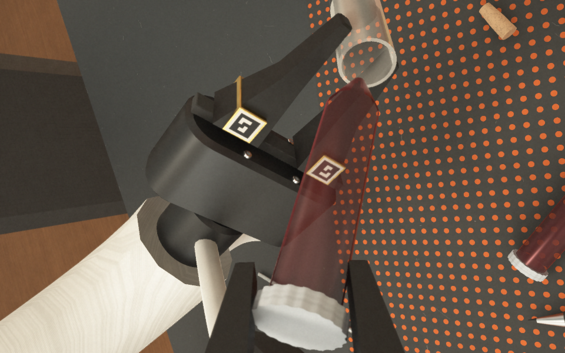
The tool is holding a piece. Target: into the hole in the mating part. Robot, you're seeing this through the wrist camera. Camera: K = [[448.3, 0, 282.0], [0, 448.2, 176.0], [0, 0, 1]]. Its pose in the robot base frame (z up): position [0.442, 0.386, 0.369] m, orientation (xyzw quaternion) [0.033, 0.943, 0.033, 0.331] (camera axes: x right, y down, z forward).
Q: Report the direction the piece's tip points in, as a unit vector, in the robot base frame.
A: [0.16, -0.69, -0.71]
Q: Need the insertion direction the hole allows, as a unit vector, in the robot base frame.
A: [0.39, -0.71, -0.59]
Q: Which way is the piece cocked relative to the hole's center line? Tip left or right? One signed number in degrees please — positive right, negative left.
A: 15
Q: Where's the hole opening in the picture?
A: [367, 64]
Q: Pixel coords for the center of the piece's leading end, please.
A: [358, 82]
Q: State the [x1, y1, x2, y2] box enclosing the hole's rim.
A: [341, 41, 393, 85]
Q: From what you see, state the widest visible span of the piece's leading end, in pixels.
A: 13 px
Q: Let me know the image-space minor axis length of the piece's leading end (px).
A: 10 px
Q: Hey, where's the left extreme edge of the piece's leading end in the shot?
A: [352, 83]
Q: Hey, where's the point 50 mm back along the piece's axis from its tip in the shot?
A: [339, 158]
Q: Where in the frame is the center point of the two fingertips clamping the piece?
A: [301, 270]
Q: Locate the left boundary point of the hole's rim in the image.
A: [342, 70]
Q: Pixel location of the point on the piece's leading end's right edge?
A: [365, 82]
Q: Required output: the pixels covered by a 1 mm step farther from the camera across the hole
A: 1.7
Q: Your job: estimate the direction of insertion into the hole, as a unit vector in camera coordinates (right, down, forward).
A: [0.00, -0.74, 0.67]
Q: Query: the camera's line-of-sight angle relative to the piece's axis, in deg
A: 37°
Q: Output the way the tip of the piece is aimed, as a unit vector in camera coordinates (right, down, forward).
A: [0.26, -0.74, 0.63]
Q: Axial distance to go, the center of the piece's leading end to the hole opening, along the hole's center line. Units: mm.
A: 12.1 mm
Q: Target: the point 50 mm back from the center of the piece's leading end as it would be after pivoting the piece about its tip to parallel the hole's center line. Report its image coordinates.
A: [372, 159]
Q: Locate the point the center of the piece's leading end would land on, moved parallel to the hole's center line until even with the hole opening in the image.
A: [356, 67]
